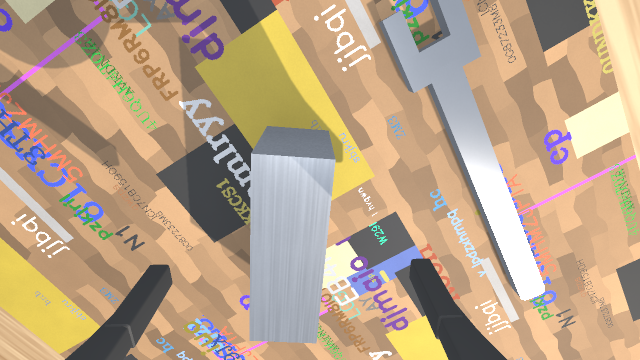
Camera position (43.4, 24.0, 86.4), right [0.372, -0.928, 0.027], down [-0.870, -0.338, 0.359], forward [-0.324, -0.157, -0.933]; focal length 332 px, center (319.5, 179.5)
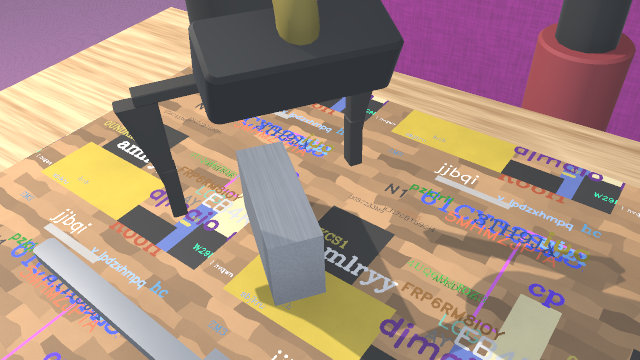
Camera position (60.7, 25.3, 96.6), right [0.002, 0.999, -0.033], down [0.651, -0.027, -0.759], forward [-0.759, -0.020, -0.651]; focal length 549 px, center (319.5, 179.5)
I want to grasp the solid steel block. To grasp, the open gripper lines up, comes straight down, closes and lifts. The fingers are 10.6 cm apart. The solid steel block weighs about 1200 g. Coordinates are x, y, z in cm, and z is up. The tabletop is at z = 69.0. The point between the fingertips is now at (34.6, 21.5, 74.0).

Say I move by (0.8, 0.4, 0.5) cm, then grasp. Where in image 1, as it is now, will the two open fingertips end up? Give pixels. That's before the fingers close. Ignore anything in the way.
(161, 265) and (413, 259)

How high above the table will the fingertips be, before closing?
5.6 cm

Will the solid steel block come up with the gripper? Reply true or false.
false

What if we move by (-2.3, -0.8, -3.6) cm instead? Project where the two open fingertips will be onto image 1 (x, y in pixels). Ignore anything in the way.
(200, 270) and (385, 266)

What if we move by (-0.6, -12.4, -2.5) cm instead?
(400, 318) and (580, 314)

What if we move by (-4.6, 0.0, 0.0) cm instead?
(150, 347) and (367, 341)

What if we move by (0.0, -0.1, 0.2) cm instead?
(172, 278) and (412, 272)

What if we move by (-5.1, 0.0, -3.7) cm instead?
(176, 302) and (353, 298)
